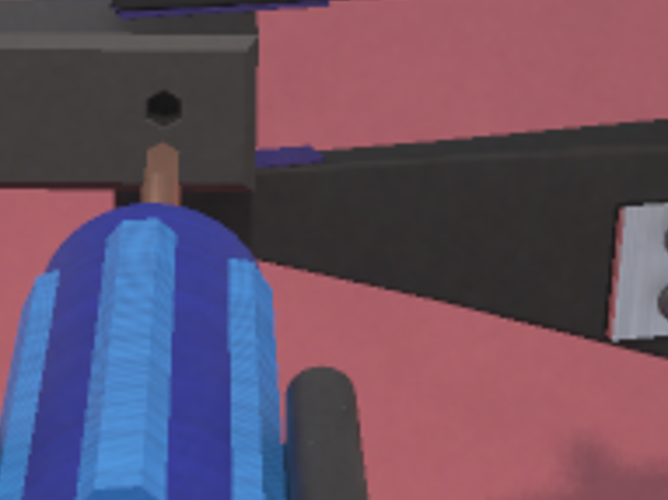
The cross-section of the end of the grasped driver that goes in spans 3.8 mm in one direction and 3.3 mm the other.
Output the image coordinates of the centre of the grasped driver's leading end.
(162, 159)
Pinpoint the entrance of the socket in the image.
(163, 110)
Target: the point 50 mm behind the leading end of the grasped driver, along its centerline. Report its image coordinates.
(151, 348)
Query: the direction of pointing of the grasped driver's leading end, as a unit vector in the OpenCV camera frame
[0.00, -0.44, 0.90]
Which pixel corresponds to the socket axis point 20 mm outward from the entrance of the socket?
(160, 169)
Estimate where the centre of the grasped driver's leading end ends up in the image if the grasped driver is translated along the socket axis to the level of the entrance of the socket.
(165, 125)
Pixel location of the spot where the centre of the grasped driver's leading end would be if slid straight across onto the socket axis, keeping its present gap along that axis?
(161, 143)
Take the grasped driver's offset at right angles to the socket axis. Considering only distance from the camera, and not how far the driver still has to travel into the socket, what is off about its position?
It is too far from the camera
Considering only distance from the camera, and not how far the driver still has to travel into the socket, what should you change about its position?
Move it closer to the camera
